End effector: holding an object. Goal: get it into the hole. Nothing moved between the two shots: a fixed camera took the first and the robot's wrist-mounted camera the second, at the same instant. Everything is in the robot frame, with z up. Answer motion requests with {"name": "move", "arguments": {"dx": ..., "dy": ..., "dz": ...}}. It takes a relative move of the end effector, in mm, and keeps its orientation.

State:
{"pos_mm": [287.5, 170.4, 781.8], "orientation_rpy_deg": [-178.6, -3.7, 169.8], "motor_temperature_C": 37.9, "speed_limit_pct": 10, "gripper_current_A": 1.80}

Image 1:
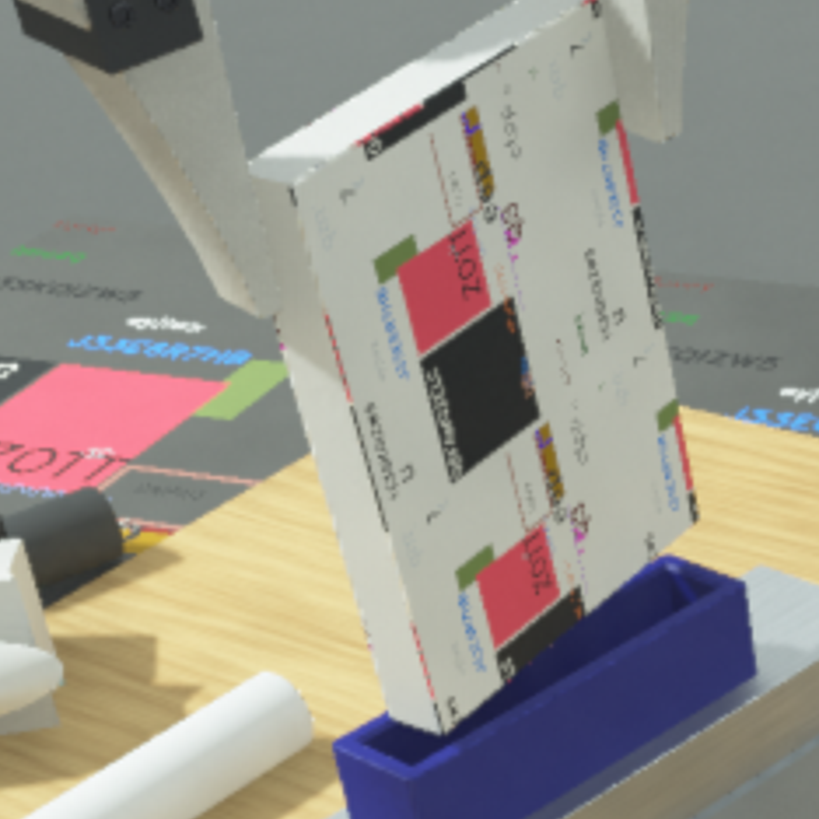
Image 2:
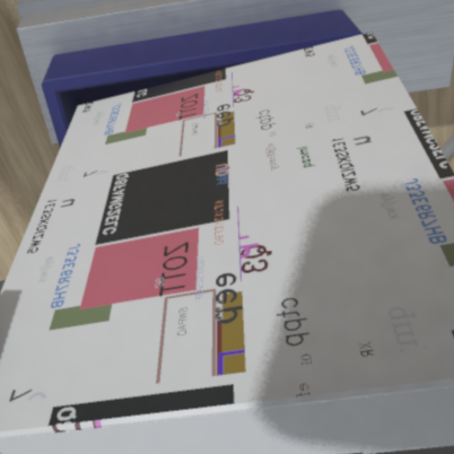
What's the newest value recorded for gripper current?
1.80 A

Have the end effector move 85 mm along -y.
{"name": "move", "arguments": {"dx": 0.0, "dy": -85.0, "dz": 0.0}}
